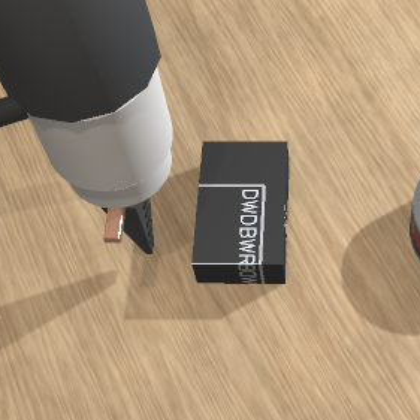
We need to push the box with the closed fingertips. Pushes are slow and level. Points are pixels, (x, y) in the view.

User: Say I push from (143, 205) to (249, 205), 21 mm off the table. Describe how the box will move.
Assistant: It slides along with almost no turn.
